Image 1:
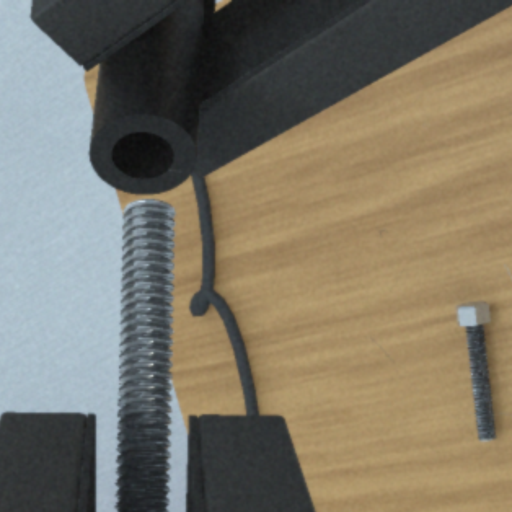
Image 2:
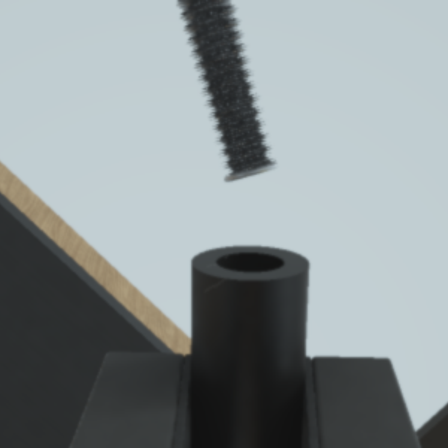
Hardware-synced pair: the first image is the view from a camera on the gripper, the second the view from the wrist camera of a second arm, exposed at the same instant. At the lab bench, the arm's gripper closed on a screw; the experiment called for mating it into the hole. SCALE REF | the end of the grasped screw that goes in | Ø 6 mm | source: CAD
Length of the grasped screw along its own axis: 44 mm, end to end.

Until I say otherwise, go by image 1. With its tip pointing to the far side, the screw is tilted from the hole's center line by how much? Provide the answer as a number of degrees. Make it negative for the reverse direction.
-20

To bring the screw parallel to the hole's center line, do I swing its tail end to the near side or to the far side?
near side

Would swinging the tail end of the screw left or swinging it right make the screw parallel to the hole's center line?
left

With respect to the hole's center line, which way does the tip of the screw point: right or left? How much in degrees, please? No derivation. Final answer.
left, 3°

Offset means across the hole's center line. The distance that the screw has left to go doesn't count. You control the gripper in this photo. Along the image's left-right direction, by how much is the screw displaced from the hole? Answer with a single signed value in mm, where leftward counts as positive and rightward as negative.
-1 mm

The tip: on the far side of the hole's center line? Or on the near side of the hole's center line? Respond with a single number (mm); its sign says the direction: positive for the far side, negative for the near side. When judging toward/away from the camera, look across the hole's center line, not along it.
-1

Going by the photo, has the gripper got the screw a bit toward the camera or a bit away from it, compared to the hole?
A bit toward the camera, 1 mm.
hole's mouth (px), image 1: [142, 155]
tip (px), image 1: [149, 209]
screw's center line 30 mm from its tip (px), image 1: [143, 470]
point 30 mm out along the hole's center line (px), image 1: [126, 356]
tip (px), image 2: [252, 175]
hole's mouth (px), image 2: [250, 262]
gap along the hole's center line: 10 mm
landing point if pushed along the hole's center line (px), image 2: [249, 266]
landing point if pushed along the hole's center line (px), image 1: [153, 149]
